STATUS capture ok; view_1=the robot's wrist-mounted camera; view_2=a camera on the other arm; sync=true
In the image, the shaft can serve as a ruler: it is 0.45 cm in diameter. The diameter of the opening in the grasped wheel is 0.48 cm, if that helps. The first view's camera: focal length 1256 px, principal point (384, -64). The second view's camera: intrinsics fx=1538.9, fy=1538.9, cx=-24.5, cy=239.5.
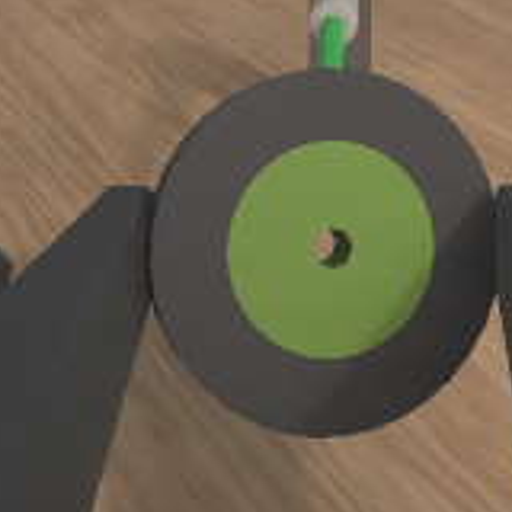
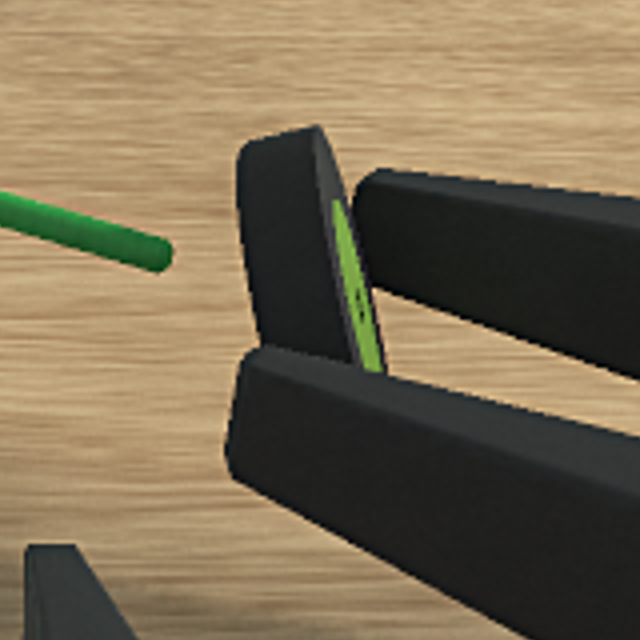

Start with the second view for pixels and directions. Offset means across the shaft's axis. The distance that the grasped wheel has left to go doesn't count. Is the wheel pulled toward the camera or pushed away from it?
pushed
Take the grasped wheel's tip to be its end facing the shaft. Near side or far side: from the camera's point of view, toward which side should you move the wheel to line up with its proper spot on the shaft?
Near side
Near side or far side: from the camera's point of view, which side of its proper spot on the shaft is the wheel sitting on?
Far side
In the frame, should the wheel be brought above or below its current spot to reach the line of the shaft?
Above
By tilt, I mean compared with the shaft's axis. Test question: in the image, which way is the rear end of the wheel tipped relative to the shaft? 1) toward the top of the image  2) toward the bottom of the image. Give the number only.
1
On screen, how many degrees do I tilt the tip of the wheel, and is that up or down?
28°, up
